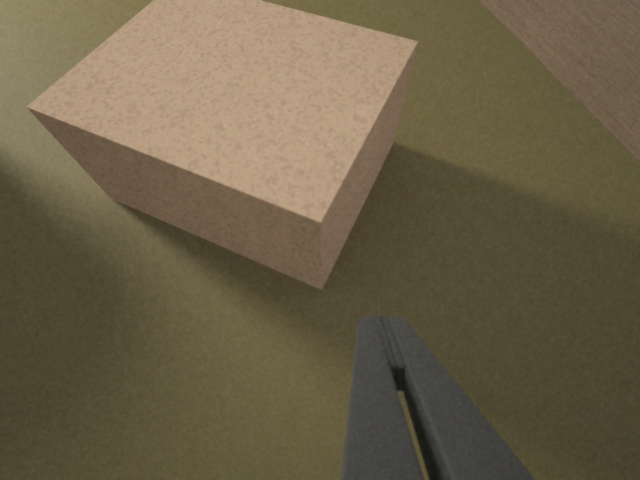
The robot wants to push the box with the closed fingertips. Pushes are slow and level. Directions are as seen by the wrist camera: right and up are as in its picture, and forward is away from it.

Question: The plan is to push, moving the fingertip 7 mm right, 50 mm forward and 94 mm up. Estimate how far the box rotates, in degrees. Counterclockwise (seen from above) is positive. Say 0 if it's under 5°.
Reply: 15
